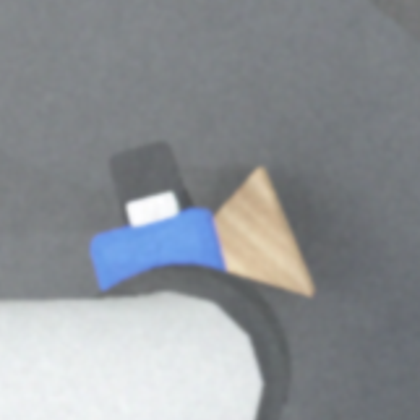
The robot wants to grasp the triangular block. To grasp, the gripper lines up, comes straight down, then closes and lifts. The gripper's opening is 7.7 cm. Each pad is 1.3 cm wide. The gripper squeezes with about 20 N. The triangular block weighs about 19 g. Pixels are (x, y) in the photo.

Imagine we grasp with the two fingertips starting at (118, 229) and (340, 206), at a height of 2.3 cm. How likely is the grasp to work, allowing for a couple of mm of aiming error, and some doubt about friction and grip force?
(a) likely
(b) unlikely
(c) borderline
c
